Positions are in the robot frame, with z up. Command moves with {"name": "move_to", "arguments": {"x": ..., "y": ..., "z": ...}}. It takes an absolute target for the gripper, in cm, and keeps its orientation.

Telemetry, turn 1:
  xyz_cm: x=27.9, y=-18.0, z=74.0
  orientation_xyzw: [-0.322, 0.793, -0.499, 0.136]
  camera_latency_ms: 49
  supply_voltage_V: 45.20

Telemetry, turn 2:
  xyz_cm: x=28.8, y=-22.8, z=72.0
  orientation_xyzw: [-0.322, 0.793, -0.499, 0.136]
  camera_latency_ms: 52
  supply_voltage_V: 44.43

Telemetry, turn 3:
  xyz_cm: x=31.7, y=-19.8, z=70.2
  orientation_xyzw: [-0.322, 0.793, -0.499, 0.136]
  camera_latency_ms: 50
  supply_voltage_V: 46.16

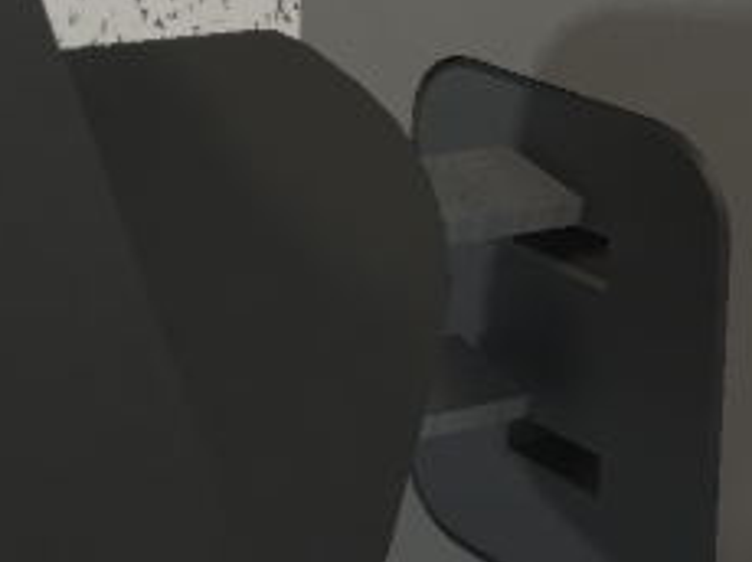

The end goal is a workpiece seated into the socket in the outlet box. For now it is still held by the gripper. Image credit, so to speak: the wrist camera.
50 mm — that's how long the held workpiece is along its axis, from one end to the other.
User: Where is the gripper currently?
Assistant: x=31.7, y=-19.8, z=70.2
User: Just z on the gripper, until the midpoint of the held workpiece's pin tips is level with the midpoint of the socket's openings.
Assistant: {"name": "move_to", "arguments": {"x": 31.7, "y": -19.8, "z": 70.2}}
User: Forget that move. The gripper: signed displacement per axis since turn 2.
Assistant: x=2.9, y=3.0, z=-1.8
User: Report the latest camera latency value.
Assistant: 50 ms
